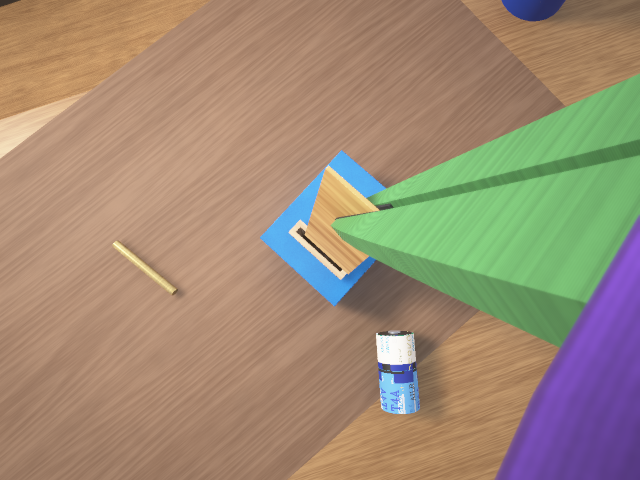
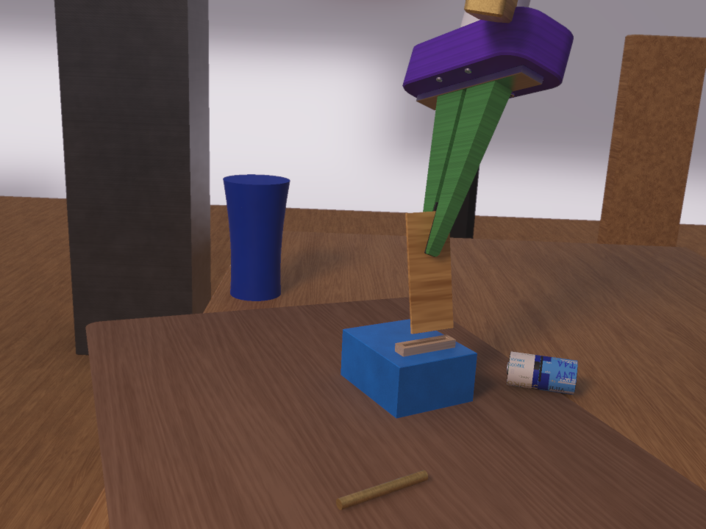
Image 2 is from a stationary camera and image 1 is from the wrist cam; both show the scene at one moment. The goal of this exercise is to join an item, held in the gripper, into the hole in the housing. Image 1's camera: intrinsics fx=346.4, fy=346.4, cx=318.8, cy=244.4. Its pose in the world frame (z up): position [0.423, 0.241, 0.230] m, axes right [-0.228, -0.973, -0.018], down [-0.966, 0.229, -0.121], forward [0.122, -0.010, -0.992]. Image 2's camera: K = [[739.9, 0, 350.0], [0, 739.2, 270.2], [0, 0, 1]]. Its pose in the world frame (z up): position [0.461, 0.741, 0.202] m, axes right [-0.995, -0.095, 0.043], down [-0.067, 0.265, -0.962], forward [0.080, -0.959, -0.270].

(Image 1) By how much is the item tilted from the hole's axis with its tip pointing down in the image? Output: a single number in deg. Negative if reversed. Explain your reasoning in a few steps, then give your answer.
Tip at [327, 253]
50 mm back along its center line: [343, 227]
If it were straight, that would be at [327, 243]
The difference has a component of 15.6 px up in the image
At about 2.09 px/mm, that's 15.6 / 2.09 = 7.5 mm
Its top leans asin(7.5 / 50) = 9° that way, so its tip points down in the image
Final answer: 9

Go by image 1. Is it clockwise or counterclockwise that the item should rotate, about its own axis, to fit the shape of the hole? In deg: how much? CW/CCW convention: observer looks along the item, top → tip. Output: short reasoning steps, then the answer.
Across its tip, its midline runs from [305, 233] to [349, 273]
Matched to the hole, that would run from [305, 233] to [349, 273]
So it's rolled about 0°
Final answer: 0°

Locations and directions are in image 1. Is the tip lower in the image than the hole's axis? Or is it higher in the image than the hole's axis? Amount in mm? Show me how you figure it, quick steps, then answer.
Tip at [327, 253], hole at [320, 249]
Gap along the axis ≈ 7.1 mm
Pushed straight in, it lands at [327, 254]
Its miss has a component of 5.2 px down in the image
Scale that way ≈ 1.57 px/mm
Offset = 5.2 / 1.57 = 3.3 mm
Final answer: 3.3 mm lower

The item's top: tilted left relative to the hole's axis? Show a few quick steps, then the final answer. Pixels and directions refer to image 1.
Tip at [327, 253]
50 mm back along its center line: [343, 227]
If it were straight, that would be at [327, 243]
The difference has a component of 15.9 px right
At about 2.12 px/mm, that's 15.9 / 2.12 = 7.5 mm
Its top leans asin(7.5 / 50) = 9° that way, so its tip points left
Final answer: No

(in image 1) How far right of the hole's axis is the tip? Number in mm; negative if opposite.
4.3

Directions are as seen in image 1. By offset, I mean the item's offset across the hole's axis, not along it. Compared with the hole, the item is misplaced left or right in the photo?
Right
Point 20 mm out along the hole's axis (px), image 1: [319, 245]
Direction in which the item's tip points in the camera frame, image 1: [-0.13, 0.27, 0.95]
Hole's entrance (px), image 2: [425, 341]
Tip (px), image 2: [432, 330]
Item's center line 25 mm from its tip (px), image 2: [431, 296]
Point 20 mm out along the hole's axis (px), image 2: [427, 315]
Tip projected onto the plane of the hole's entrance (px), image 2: [431, 340]

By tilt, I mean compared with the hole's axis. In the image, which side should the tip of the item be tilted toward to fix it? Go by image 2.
Left
